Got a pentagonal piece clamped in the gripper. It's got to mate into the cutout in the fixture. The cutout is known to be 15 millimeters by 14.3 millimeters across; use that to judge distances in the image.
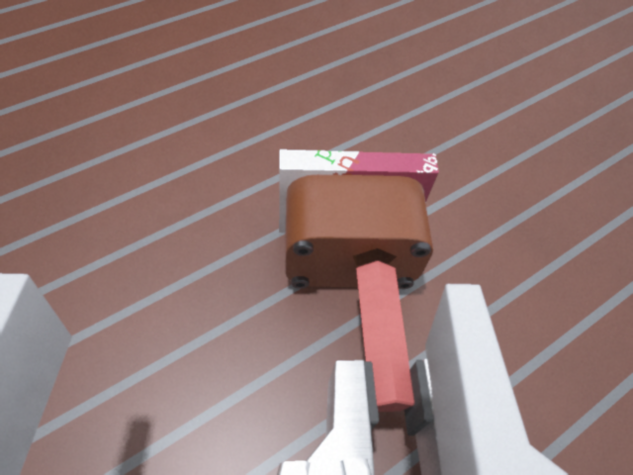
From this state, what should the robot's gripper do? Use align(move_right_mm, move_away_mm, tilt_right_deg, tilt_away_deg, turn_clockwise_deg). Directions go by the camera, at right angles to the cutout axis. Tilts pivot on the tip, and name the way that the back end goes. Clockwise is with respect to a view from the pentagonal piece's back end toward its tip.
align(0.0, 0.0, -1, 0, -1)
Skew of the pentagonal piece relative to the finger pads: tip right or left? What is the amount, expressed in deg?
0°
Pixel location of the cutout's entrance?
(373, 259)
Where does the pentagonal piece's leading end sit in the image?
(374, 269)
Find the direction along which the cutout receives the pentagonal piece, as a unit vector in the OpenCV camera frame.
[-0.03, -0.85, 0.52]
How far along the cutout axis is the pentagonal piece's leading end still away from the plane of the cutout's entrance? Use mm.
4 mm
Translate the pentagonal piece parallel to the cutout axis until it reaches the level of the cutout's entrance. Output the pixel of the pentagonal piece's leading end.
(373, 259)
